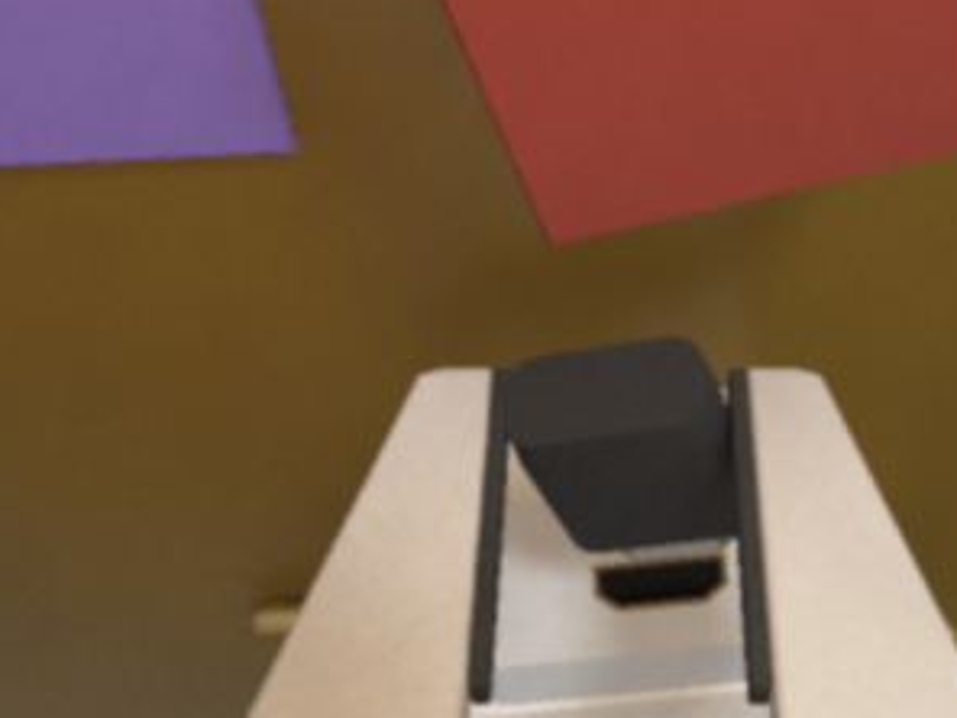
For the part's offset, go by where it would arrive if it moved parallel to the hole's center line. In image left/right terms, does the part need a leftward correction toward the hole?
Yes
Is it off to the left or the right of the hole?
right
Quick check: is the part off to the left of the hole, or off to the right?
It's off to the right.
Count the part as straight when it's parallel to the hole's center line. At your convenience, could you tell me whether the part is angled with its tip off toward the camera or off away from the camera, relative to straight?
Away
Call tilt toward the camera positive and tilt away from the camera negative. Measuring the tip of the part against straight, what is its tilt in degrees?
-6°
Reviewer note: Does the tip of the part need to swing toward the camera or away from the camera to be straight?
The tip needs to swing 6° toward the camera.
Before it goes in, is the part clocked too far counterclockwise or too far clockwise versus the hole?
clockwise
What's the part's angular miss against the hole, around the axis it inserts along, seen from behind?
3 degrees clockwise
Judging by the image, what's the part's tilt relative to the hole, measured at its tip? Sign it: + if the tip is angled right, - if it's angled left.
9°
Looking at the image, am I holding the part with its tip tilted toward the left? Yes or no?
No
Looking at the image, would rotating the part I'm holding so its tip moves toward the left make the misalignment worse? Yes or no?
No
